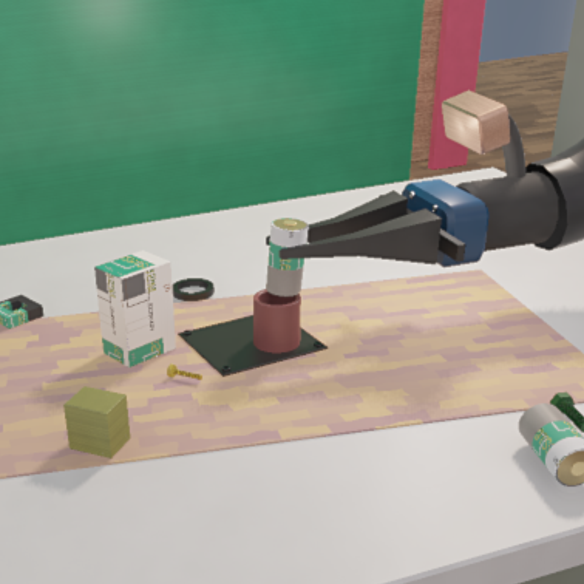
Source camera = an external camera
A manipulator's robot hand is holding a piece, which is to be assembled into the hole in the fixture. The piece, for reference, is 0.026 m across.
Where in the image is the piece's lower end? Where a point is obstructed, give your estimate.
(283, 289)

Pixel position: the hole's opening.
(277, 296)

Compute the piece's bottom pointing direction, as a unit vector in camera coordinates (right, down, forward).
[-0.03, 0.85, 0.53]

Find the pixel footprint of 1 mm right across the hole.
1.4

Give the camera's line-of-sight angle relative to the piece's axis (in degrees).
66°

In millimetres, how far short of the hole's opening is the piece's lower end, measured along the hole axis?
4.7 mm

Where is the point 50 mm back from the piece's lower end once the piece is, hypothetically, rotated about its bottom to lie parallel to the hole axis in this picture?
(284, 223)

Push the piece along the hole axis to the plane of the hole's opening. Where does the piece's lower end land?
(283, 295)

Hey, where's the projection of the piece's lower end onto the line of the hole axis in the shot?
(277, 290)

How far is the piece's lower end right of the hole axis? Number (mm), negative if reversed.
4.6

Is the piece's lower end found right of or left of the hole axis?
right

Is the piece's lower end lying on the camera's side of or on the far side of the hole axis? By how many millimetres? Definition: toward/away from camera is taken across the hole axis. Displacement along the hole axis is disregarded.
Unclear from this view: somewhere between 5.0 mm to the camera's side and 8.0 mm to the far side. I'd look again from closer, or from another side.
